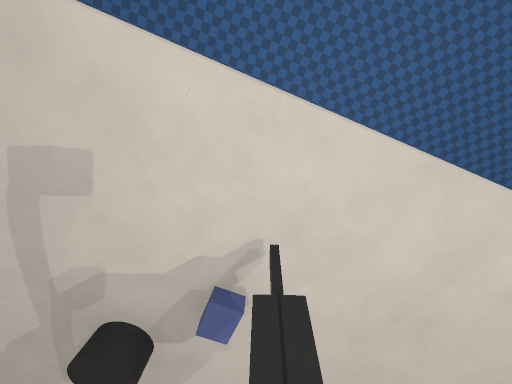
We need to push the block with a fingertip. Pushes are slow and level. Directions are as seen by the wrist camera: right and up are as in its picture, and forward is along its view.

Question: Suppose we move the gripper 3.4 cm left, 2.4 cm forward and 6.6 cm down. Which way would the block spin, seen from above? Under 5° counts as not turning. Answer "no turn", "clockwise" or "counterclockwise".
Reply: clockwise

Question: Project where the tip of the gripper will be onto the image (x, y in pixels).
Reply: [233, 316]

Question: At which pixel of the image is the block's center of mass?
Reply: [220, 315]

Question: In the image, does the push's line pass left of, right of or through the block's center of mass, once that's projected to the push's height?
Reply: Right of it

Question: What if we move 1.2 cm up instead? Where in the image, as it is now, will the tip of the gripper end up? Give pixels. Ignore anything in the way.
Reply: [273, 237]
